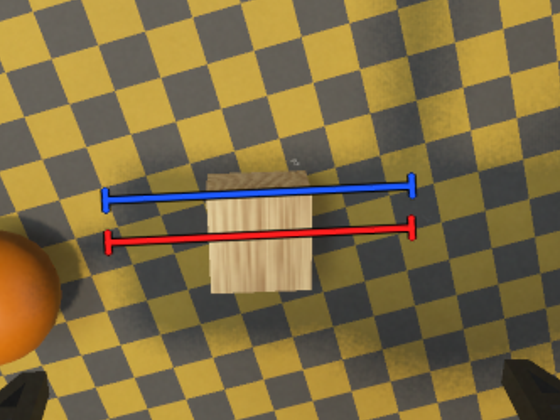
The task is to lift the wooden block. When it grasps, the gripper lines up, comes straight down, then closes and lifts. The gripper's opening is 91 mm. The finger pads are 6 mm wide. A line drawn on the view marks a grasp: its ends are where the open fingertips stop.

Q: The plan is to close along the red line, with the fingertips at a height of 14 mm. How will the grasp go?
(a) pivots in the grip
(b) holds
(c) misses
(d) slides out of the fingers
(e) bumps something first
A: b
